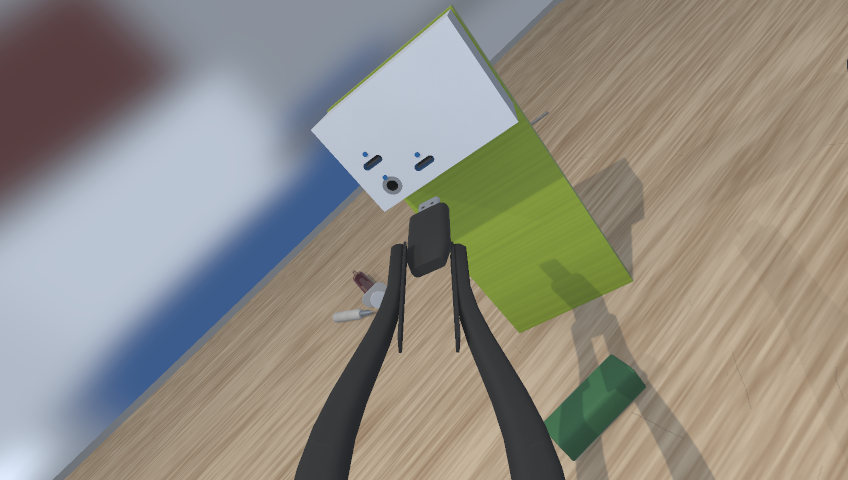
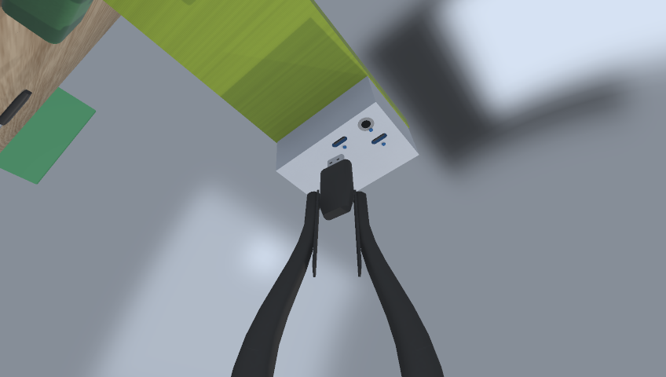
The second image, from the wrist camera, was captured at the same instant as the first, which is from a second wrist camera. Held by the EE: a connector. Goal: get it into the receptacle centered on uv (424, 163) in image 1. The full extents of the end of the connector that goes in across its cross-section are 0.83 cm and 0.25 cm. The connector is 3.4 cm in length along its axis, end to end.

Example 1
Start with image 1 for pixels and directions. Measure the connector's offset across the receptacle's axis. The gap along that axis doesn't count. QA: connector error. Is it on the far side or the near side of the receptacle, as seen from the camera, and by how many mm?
Far side, 5.6 mm
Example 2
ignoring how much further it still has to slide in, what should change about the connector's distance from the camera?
make it closer
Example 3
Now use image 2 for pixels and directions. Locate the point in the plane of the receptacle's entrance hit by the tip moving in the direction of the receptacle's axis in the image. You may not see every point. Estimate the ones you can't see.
(332, 131)
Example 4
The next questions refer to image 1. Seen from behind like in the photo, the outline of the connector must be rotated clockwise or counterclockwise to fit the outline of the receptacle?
counterclockwise
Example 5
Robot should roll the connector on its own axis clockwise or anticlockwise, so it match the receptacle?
anticlockwise
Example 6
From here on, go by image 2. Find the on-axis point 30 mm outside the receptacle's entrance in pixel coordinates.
(346, 184)
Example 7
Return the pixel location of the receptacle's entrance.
(339, 141)
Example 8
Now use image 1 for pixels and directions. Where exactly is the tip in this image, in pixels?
(429, 202)
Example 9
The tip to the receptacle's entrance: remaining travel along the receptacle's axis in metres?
0.0200 m
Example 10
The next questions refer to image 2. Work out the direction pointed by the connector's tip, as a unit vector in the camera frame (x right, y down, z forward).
[-0.01, -0.64, 0.77]
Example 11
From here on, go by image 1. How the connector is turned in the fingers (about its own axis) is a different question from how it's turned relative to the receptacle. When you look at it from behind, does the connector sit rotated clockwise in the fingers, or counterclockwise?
counterclockwise
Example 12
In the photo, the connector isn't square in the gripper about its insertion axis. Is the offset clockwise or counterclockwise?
Counterclockwise
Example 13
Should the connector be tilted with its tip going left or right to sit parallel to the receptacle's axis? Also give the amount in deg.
right, 5 degrees
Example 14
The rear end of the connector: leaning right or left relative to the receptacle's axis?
right
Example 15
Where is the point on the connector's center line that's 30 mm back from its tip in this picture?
(428, 257)
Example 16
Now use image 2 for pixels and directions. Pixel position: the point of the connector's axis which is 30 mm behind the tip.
(336, 204)
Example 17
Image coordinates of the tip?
(335, 158)
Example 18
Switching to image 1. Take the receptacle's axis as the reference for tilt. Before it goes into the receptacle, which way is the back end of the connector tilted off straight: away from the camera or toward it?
The back end is tilted 4° away from the camera.
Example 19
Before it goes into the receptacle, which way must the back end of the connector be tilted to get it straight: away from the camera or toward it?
The back end must be tilted 4° toward the camera.
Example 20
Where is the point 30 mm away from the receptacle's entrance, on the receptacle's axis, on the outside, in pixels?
(415, 199)
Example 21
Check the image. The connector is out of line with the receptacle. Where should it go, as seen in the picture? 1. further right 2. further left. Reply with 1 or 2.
2
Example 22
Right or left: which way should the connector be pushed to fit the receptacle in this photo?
It should be pushed to the left.
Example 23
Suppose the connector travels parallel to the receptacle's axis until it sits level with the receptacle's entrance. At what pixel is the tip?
(433, 179)
